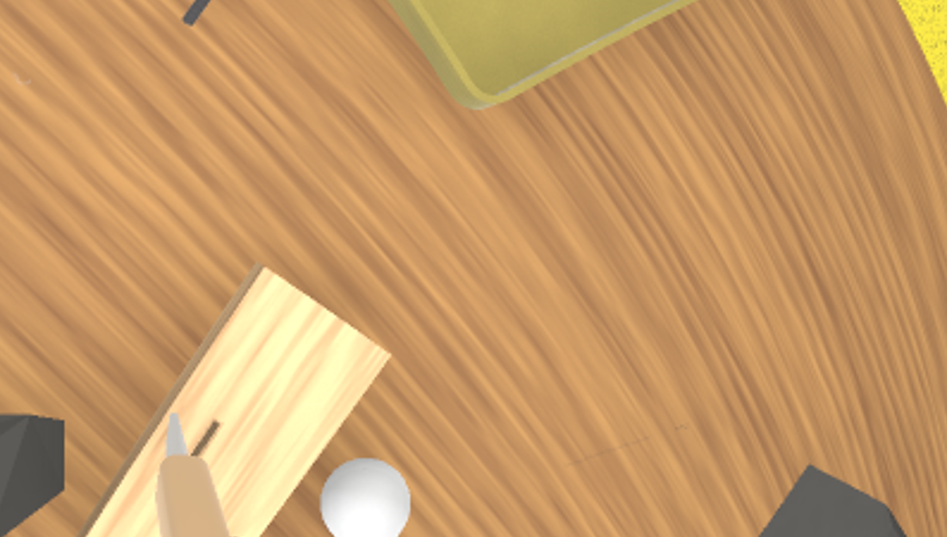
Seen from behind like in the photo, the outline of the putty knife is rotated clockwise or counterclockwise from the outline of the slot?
counterclockwise
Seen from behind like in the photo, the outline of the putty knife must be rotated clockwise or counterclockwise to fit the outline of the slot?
clockwise
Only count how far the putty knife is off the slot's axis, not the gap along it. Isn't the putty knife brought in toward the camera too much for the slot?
Yes
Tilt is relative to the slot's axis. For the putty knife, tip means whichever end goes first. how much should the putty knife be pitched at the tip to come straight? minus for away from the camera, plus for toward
-6°
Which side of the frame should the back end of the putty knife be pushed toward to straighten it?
Left
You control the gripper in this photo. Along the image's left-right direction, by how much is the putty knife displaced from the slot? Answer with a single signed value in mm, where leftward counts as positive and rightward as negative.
+9.3 mm
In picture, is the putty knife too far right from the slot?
No
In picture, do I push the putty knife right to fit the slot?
Yes
